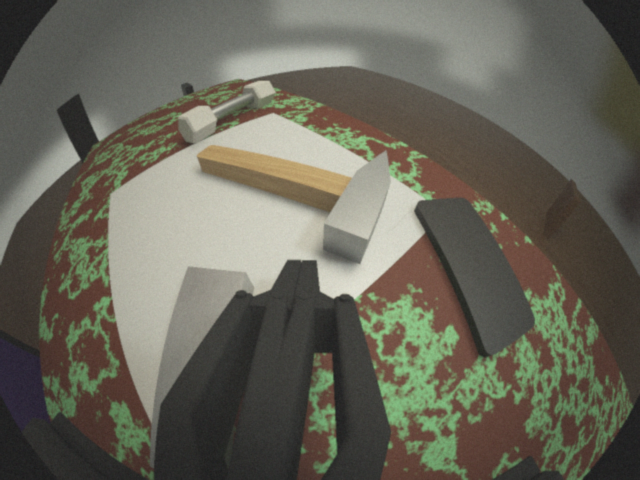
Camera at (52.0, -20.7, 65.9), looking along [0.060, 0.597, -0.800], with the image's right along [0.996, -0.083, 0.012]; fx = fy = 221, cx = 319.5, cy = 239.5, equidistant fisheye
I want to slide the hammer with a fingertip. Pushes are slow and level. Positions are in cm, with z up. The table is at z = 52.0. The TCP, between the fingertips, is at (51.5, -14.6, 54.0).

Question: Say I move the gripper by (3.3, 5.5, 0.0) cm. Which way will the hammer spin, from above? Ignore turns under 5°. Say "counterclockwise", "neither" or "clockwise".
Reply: neither

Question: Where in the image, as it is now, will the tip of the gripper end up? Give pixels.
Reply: (342, 210)

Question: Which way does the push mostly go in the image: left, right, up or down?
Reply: up

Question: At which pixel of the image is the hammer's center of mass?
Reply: (353, 199)

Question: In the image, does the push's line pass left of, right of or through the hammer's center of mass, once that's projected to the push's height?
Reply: Through it

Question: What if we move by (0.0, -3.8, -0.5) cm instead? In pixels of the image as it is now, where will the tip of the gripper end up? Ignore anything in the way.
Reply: (305, 341)

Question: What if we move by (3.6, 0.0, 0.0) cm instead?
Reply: (360, 273)

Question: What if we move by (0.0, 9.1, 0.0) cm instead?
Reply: (298, 182)

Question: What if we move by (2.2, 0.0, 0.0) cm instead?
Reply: (337, 275)

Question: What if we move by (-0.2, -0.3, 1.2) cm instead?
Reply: (298, 273)

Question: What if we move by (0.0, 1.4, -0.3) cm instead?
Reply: (301, 260)
